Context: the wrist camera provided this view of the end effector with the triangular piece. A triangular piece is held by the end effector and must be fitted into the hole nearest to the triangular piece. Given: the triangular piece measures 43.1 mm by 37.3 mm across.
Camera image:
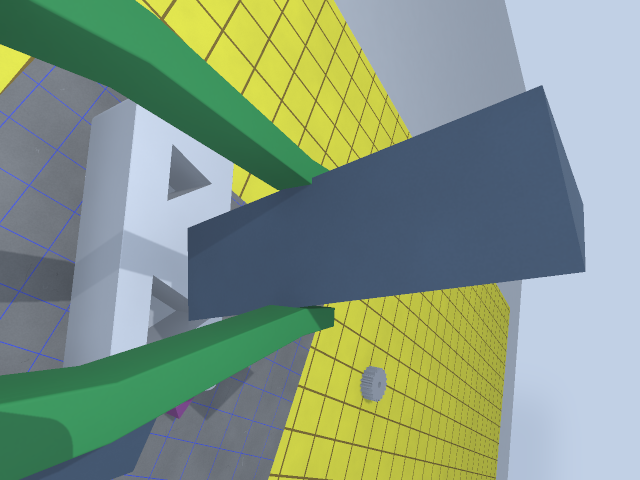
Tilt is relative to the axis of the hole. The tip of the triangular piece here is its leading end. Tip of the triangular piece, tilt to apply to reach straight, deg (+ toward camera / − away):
3°

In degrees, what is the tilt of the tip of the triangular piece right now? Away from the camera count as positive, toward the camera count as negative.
+3°

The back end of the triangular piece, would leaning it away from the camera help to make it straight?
Yes

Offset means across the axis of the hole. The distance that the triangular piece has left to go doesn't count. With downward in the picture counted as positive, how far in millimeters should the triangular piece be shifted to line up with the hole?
+23.6 mm

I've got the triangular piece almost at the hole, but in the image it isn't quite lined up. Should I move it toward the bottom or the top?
bottom

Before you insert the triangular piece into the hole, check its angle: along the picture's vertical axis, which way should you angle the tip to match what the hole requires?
Up

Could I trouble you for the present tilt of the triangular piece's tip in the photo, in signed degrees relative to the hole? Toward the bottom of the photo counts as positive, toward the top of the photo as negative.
+9°
